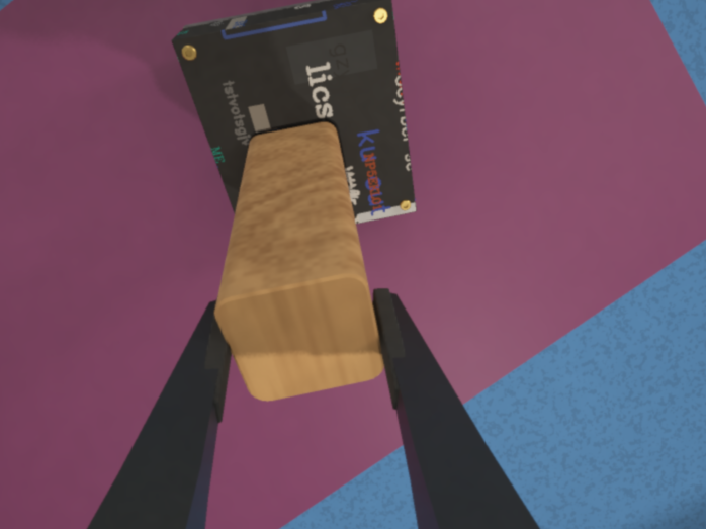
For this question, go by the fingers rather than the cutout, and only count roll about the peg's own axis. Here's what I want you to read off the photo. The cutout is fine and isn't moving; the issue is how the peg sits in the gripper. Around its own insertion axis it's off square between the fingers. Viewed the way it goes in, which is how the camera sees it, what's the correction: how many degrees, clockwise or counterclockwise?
12 degrees clockwise
